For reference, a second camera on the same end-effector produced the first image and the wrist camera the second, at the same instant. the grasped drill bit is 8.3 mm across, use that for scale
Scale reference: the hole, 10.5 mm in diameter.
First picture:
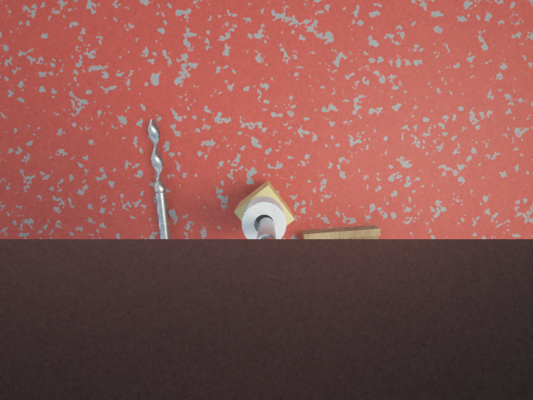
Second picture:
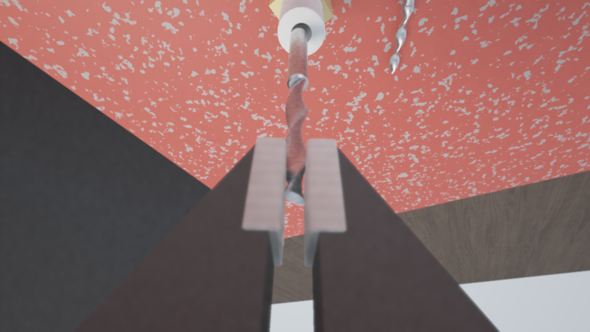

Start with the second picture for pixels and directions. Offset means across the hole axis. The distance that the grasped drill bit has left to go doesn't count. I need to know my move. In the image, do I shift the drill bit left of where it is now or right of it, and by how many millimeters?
Right of it, 1.2 mm

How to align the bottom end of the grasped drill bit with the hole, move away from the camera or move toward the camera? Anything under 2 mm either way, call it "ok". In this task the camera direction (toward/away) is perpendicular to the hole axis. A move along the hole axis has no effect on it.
ok

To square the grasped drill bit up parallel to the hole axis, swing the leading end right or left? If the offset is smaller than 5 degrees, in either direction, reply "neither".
neither

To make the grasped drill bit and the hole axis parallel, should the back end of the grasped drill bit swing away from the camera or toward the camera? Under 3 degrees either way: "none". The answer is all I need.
none

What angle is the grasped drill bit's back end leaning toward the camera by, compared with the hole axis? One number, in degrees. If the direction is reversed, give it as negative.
0
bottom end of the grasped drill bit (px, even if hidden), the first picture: [266, 225]
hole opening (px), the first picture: [264, 224]
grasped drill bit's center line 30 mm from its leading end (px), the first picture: [266, 237]
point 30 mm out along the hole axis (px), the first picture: [263, 236]
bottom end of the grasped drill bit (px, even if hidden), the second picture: [298, 36]
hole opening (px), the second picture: [301, 34]
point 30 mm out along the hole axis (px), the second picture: [301, 65]
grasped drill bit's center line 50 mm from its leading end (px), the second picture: [297, 97]
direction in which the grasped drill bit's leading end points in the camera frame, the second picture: [0.02, -0.77, 0.64]
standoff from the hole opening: 2.2 mm
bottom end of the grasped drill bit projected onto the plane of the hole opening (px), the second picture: [298, 34]
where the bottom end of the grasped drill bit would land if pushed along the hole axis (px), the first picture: [266, 224]

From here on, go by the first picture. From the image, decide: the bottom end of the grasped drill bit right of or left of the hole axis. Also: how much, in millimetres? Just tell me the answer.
right, 1.2 mm
